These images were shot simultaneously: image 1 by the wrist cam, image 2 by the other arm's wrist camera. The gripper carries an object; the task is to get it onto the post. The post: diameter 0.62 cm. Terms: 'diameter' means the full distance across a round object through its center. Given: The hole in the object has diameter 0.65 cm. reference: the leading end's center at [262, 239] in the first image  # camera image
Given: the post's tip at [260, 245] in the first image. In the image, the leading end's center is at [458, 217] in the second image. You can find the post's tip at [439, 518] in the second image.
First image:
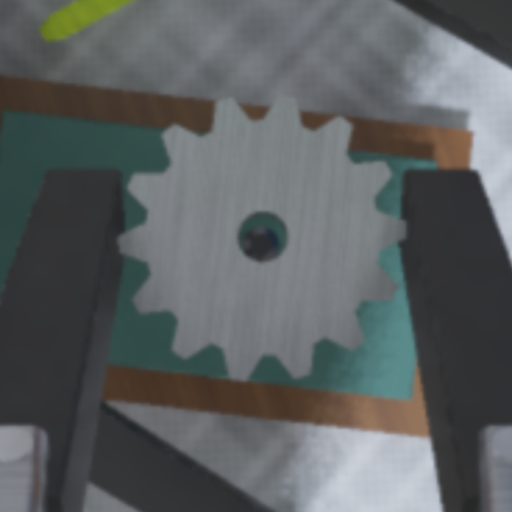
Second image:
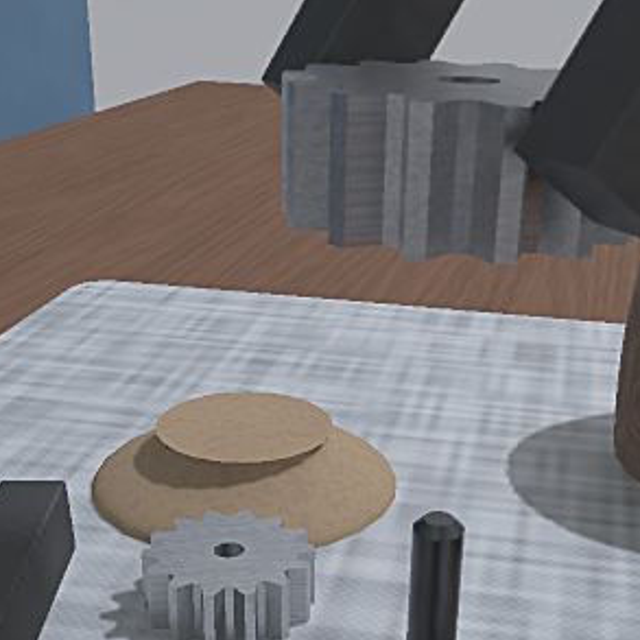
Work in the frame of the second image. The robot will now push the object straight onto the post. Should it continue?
Yes. It's lined up and straight, so slide it straight on.
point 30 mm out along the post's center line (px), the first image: [261, 239]
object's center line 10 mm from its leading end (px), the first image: [262, 237]
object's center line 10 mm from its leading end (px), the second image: [465, 116]
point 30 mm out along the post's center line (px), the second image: [455, 266]
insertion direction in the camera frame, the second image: [-0.03, 0.90, 0.44]
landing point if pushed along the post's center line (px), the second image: [439, 517]
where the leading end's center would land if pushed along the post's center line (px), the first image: [261, 245]
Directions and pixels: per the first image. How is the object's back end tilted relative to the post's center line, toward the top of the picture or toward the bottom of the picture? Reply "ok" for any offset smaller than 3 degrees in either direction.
ok
